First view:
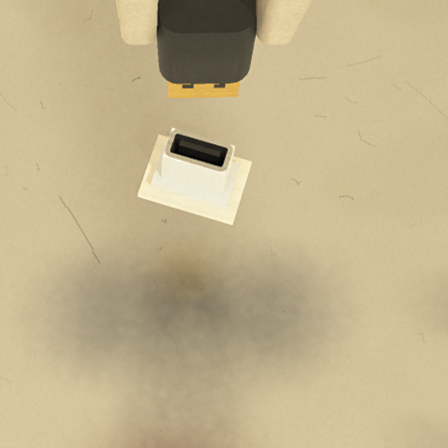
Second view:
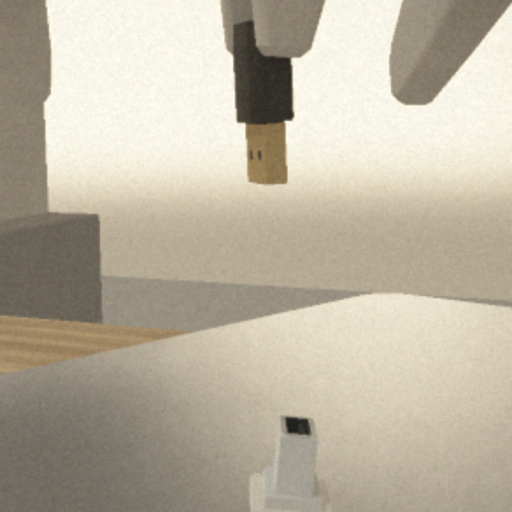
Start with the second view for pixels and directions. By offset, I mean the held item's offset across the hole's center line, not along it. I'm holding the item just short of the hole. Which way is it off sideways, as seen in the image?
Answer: Left.
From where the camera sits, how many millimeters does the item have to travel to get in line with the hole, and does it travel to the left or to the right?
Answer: 11.3 mm, to the right
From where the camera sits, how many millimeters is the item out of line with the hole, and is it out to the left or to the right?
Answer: 11.3 mm, to the left
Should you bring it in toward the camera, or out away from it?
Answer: Out away from it
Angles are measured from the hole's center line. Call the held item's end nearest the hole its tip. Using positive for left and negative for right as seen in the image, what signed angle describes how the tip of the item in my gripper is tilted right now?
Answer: -8°
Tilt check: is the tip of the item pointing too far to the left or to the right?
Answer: right
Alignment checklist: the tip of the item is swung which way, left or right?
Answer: right
